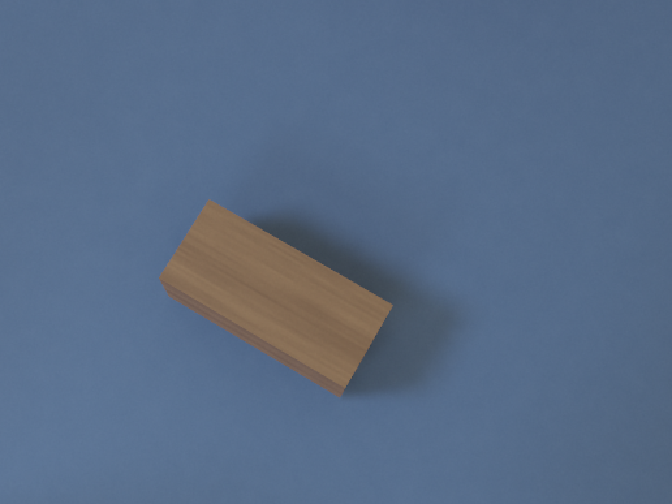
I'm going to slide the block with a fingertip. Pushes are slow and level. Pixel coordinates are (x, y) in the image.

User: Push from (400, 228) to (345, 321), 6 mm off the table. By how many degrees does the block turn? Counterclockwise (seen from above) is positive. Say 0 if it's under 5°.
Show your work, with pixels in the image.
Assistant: In the image, it goes mostly down.
The center of mass is at (275, 300). Projected to the push's height, it's at (276, 304).
The push's line passes right of the center of mass.
Pushing down, right of the center of mass, turns it clockwise.
Answer: -31
